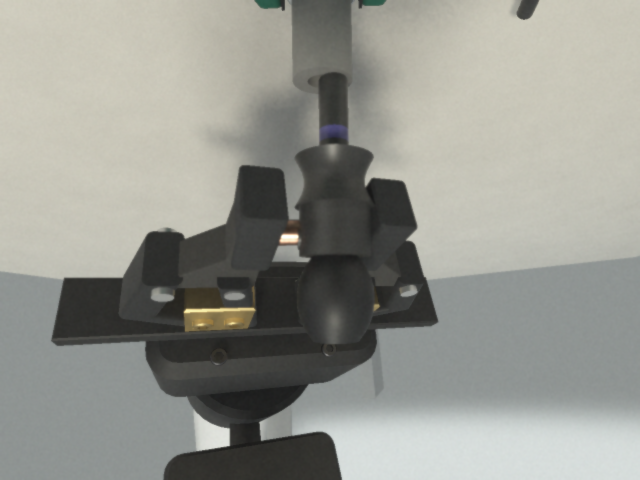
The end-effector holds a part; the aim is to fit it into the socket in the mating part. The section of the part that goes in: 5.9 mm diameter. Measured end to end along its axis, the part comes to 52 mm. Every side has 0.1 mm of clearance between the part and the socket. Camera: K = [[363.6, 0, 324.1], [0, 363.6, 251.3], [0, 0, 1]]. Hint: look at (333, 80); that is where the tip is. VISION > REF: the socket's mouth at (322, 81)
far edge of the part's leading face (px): (333, 87)
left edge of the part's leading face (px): (318, 80)
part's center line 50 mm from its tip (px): (335, 330)
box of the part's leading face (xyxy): [318, 71, 347, 87]
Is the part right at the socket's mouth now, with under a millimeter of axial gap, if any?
yes
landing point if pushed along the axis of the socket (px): (333, 78)
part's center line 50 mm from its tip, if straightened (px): (336, 325)
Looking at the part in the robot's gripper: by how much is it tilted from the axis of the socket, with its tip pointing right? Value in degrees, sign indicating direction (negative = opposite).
0.2
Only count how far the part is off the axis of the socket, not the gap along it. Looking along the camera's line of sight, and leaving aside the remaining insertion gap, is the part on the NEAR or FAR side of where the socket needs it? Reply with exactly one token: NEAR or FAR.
NEAR
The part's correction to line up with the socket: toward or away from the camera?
Away
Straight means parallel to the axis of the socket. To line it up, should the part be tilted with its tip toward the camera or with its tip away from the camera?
Tilt it 5.7° with its tip toward the camera.
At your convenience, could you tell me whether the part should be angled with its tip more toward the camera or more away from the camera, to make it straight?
Toward
